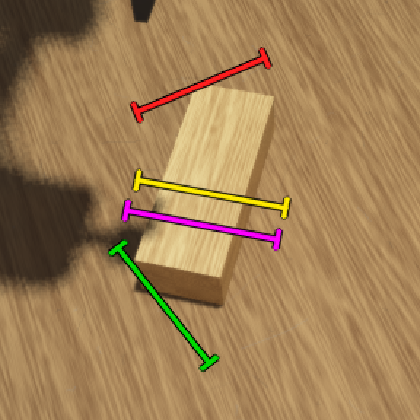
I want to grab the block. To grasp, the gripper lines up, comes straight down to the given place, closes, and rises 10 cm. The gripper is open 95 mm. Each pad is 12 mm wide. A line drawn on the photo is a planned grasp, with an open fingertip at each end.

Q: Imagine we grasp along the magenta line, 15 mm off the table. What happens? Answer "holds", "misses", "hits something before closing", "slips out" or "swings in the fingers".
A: holds
